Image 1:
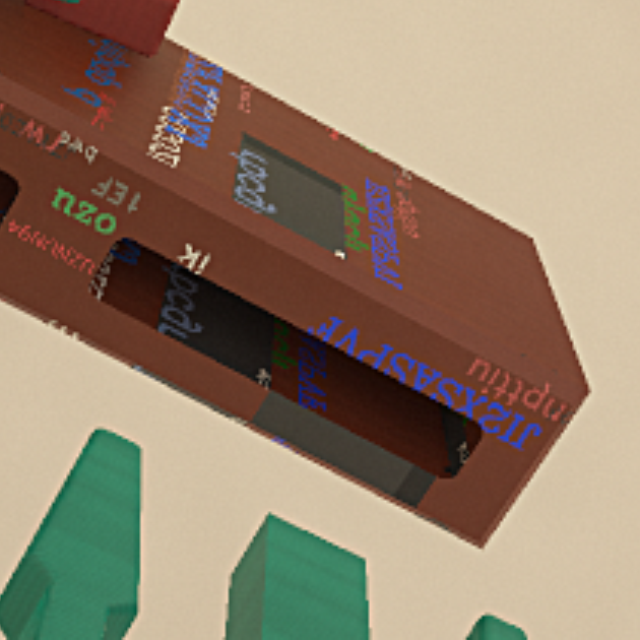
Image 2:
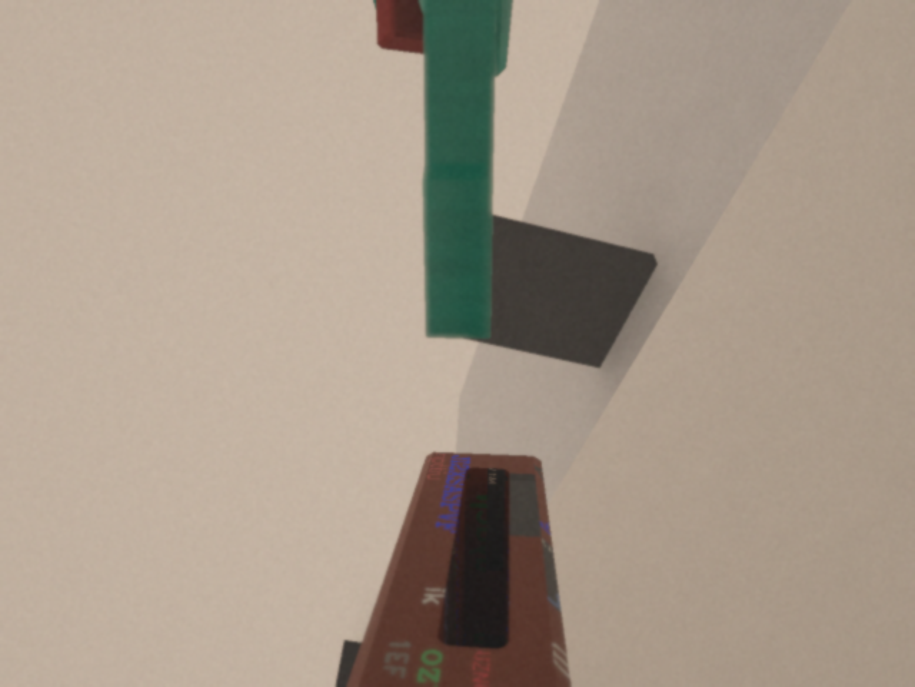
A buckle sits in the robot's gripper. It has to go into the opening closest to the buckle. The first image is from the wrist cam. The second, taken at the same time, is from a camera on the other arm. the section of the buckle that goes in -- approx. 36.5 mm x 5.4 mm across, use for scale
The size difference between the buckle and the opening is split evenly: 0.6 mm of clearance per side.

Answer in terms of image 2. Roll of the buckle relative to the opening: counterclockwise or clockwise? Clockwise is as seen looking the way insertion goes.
Counterclockwise
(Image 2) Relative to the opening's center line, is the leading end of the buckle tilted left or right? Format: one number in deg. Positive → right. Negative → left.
0.0
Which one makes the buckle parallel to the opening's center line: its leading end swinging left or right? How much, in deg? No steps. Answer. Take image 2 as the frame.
0.0°
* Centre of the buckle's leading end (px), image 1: (297, 562)
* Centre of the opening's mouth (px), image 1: (288, 361)
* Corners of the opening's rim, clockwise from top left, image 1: (119, 232), (488, 427), (450, 484), (84, 292)
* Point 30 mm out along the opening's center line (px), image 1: (279, 616)
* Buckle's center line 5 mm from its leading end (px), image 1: (296, 618)
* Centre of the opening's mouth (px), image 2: (482, 534)
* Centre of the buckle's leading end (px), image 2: (466, 307)
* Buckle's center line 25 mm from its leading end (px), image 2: (468, 62)
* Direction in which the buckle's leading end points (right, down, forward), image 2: [-0.01, 0.98, 0.21]
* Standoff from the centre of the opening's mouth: 27.3 mm
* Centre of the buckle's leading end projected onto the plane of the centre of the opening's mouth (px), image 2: (464, 532)
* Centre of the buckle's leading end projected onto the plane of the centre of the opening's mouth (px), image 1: (301, 342)
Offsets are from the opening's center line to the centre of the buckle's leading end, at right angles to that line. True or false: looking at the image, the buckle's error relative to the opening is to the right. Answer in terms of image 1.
True
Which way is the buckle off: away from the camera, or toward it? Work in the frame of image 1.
toward
